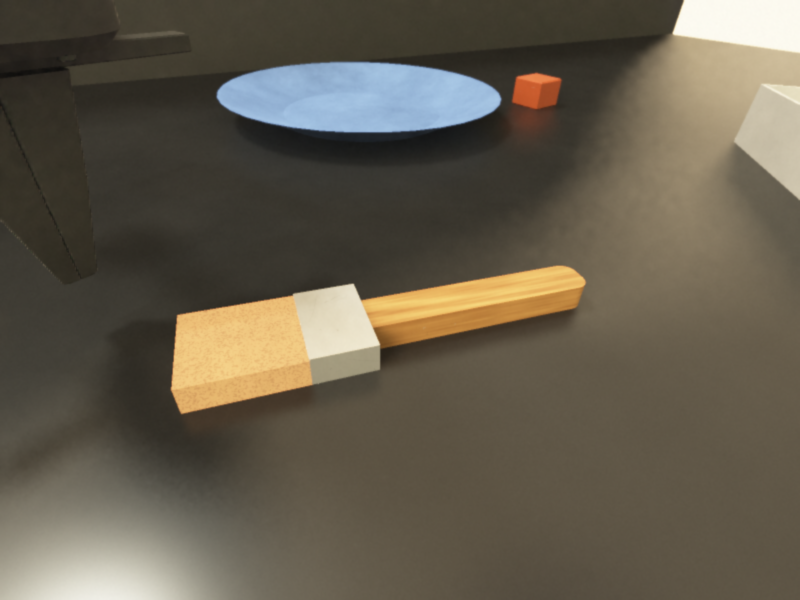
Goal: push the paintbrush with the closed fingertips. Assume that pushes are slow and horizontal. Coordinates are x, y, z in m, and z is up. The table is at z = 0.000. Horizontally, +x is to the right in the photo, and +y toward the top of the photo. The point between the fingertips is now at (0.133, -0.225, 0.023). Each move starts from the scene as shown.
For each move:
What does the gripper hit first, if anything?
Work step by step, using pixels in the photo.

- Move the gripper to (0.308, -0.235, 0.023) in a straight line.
Path of the gripper's tip: (78, 277) to (533, 304)
Height above the table: 0.023 m to 0.023 m
Nothing is in the way.
Answer: Nothing

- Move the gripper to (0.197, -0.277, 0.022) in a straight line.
Path of the gripper's tip: (78, 277) to (200, 385)
Height above the table: 0.023 m to 0.022 m
Nothing is in the way.
Answer: Nothing
